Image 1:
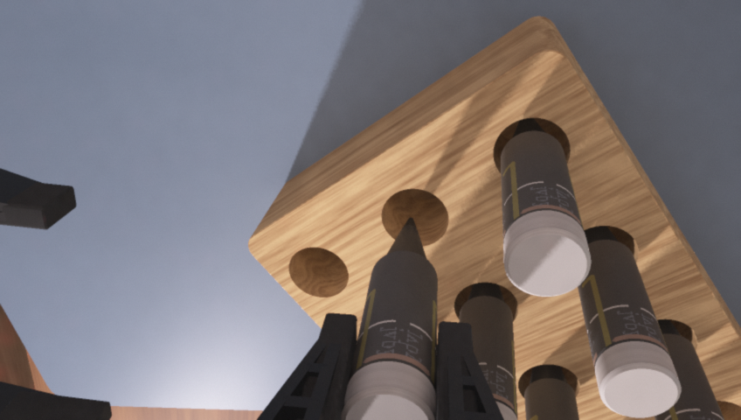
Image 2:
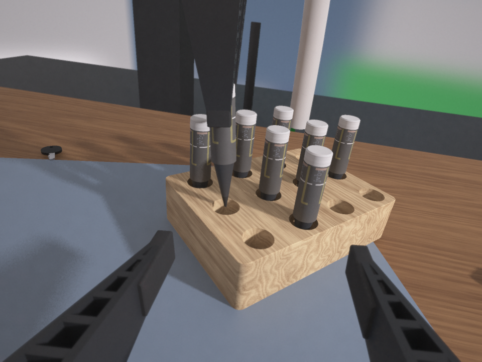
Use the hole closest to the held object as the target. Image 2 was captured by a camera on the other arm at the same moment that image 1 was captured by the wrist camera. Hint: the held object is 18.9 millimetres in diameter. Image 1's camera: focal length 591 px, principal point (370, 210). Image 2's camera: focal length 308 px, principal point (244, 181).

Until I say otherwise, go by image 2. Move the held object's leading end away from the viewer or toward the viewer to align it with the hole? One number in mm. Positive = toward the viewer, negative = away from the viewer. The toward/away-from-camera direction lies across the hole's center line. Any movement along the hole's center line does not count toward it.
-1.2

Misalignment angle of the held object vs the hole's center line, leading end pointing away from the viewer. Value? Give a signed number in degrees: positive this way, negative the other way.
-4.0

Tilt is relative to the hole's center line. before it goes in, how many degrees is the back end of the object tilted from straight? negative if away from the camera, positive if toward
-4.0°

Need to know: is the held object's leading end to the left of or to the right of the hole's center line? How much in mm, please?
0.1 mm left

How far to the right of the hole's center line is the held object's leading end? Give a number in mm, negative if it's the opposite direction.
-0.1

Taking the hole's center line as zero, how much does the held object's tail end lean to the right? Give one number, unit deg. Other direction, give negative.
-5.5

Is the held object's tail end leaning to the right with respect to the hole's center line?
No
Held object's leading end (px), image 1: (410, 219)
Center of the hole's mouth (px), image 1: (414, 218)
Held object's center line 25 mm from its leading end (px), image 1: (406, 254)
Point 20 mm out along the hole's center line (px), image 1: (407, 250)
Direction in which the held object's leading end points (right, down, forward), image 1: [0.11, -0.41, 0.90]
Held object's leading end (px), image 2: (225, 206)
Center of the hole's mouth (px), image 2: (225, 206)
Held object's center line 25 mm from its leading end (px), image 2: (224, 178)
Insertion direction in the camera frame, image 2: [-0.09, 0.87, 0.48]
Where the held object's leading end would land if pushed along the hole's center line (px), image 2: (225, 207)
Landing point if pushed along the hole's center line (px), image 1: (411, 218)
